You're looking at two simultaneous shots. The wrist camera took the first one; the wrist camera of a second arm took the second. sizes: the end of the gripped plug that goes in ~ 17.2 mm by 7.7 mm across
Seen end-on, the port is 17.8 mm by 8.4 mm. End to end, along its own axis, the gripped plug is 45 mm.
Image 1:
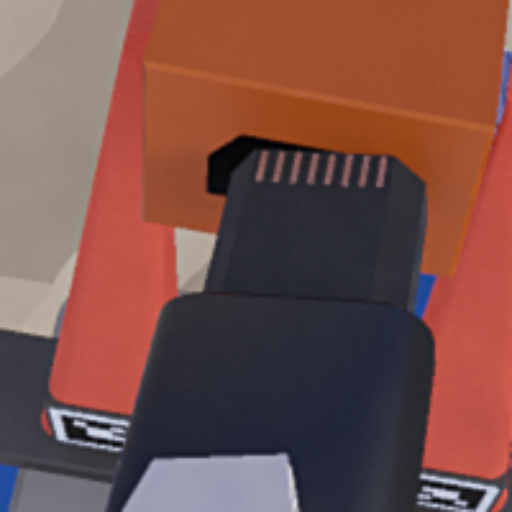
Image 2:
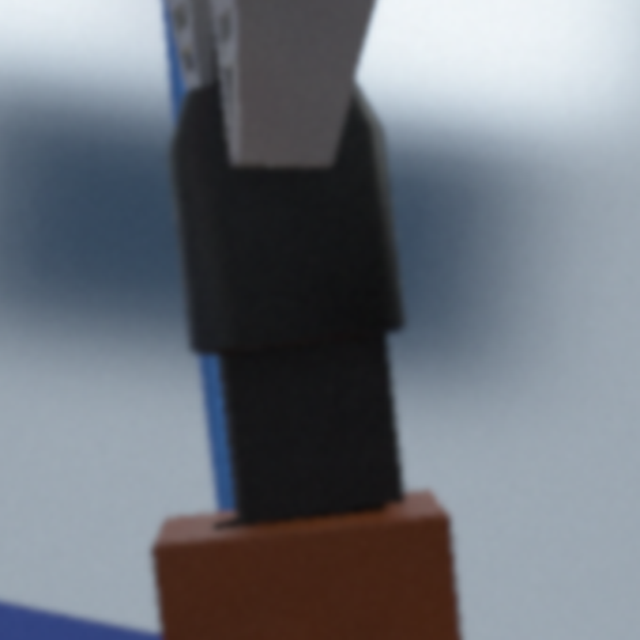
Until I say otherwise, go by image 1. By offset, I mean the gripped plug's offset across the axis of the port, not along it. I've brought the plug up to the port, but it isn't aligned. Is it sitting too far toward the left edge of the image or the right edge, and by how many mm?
The right edge, 2 mm
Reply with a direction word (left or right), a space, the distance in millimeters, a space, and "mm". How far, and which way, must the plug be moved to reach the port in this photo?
left 2 mm
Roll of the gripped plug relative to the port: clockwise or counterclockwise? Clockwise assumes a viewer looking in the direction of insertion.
counterclockwise
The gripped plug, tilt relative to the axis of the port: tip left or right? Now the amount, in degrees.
right, 1°
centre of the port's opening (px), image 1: [307, 179]
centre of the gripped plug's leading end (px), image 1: [329, 181]
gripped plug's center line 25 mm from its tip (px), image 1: [283, 414]
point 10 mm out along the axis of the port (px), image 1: [290, 266]
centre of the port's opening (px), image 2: [299, 515]
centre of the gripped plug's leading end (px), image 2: [317, 510]
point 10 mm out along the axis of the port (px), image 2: [289, 419]
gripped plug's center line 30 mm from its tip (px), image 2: [284, 223]
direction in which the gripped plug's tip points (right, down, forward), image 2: [0.11, 0.99, -0.01]
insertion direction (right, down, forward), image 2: [0.11, 0.99, 0.00]
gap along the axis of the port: 0 mm
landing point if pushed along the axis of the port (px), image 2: [317, 512]
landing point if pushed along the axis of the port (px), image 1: [329, 180]
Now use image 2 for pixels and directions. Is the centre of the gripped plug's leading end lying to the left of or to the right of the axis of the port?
right
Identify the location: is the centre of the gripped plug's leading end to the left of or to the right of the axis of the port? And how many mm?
right, 2 mm
